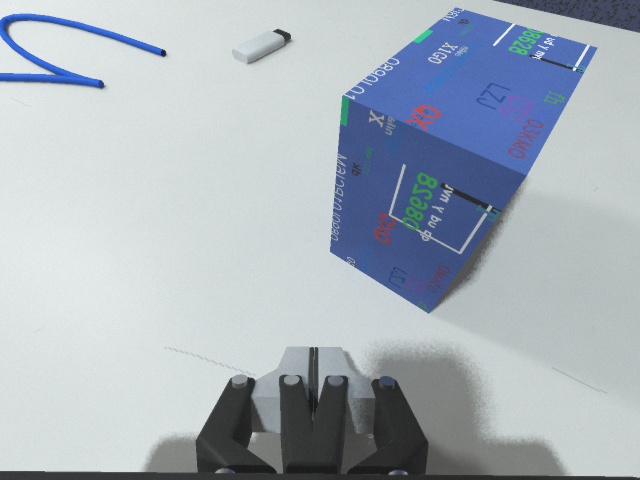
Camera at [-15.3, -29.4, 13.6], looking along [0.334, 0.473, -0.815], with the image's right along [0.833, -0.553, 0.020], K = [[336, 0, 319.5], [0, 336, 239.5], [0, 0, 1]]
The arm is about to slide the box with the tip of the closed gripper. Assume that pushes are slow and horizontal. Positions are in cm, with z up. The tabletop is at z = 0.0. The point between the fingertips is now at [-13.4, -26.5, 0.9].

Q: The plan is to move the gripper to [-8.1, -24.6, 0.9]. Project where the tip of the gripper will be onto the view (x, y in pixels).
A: [389, 258]

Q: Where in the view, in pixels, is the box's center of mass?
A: [441, 166]

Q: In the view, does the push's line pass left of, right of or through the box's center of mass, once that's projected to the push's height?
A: Through it

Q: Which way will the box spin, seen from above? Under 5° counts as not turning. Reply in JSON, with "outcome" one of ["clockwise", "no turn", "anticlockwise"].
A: {"outcome": "no turn"}
